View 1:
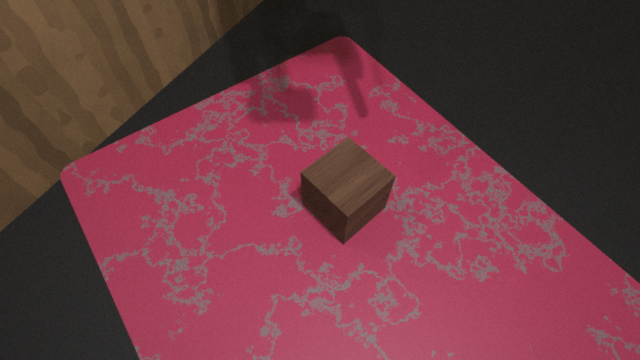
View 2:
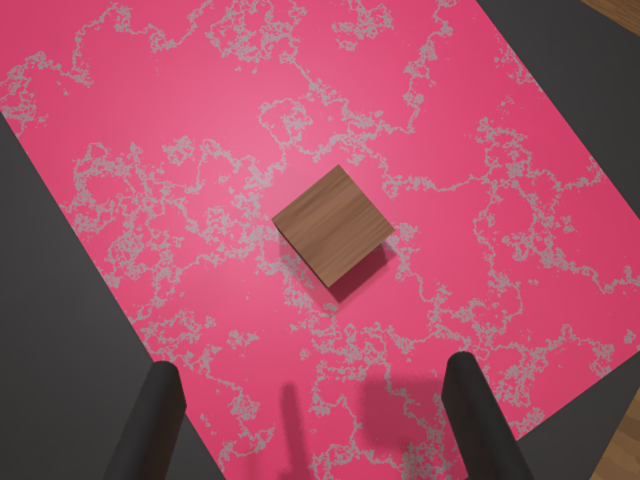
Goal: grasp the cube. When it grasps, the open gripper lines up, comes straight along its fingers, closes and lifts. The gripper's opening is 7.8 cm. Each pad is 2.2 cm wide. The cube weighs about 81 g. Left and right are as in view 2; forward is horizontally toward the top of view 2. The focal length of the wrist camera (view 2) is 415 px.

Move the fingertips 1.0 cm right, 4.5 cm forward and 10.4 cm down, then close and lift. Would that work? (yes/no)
no
